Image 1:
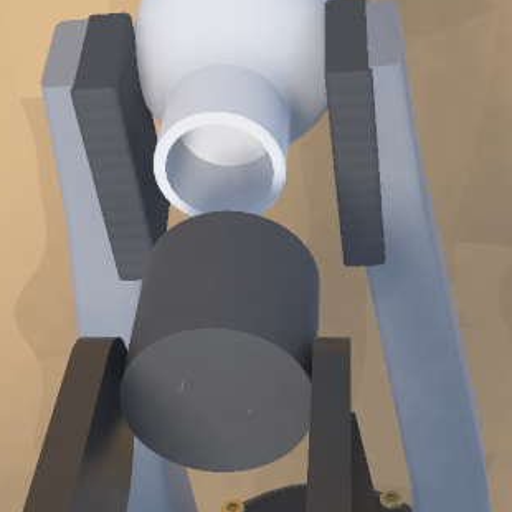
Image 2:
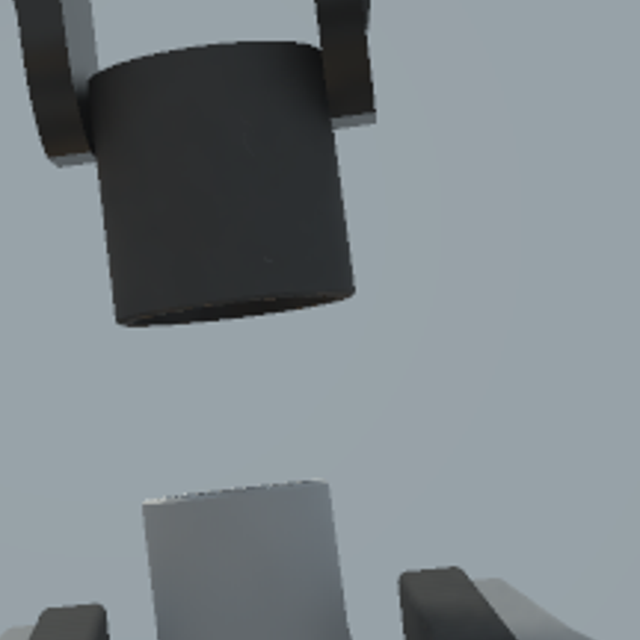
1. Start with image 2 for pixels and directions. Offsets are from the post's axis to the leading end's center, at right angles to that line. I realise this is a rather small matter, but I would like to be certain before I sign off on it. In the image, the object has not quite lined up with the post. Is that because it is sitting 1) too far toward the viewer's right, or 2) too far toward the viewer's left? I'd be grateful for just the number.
1
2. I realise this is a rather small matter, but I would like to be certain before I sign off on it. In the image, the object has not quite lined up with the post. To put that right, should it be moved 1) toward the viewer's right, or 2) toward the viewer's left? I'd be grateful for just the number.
2
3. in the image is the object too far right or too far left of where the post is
too far right
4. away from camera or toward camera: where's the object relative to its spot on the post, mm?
toward camera, 5.9 mm
